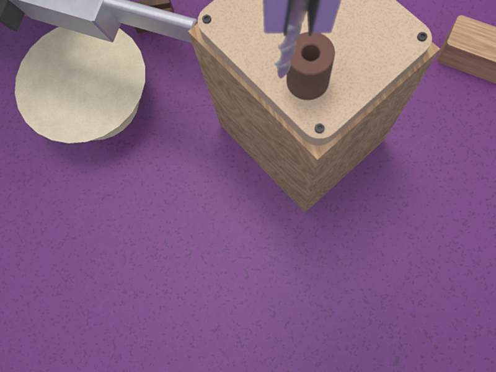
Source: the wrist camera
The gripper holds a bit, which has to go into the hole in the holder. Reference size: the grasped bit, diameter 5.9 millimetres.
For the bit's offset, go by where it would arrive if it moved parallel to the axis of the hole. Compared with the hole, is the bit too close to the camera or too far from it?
Too close
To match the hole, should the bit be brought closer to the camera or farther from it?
Farther
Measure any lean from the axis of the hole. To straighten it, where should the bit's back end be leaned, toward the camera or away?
It should be leaned away from the camera.
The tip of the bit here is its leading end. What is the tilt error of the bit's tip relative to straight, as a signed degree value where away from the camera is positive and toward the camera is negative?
+7°
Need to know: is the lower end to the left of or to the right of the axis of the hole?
left
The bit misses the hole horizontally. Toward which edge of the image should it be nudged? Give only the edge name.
right
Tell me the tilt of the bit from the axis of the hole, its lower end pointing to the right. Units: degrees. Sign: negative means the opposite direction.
-6
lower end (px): [280, 70]
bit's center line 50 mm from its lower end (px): [297, 3]
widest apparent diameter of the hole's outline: 18 px
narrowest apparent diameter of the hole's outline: 16 px
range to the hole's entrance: 19.0 cm
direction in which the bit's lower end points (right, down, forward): [-0.01, 0.11, 0.99]
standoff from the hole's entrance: 7 mm
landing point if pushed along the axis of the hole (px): [280, 79]
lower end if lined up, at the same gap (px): [311, 42]
